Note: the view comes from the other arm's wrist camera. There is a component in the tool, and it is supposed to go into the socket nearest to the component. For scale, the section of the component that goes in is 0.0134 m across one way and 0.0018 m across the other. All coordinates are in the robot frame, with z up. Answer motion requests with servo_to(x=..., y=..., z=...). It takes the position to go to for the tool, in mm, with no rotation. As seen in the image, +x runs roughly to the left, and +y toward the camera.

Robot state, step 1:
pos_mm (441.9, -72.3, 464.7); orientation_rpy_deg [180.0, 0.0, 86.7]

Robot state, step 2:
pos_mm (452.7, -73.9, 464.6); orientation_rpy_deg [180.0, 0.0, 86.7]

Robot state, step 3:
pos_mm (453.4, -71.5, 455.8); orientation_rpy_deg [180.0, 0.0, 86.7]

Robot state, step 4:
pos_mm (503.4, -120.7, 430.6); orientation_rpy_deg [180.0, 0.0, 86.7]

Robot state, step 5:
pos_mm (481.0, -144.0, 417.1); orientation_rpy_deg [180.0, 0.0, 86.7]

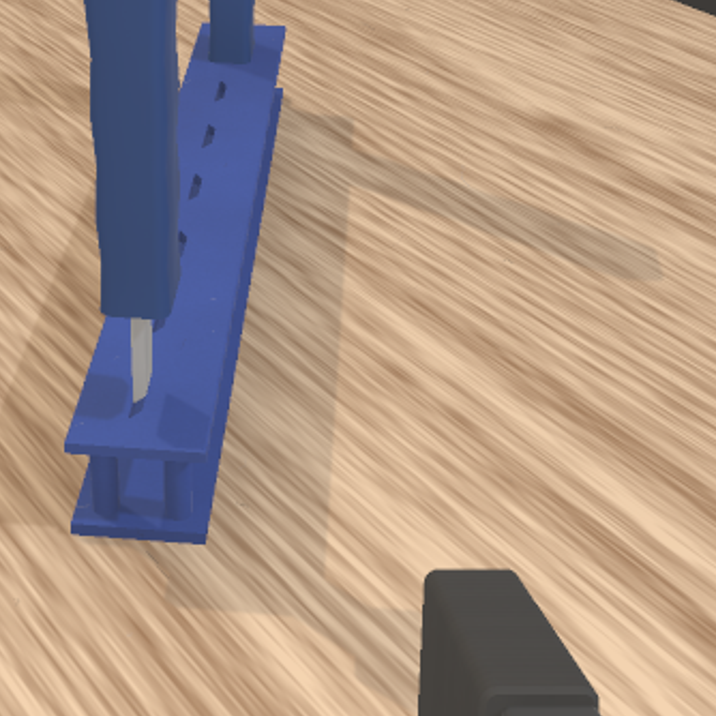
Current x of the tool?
481.0
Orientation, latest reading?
[180.0, 0.0, 86.7]
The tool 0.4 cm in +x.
servo_to(x=485.0, y=-144.0, z=417.1)
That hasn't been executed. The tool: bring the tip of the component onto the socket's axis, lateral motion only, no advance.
servo_to(x=482.0, y=-145.8, z=417.1)
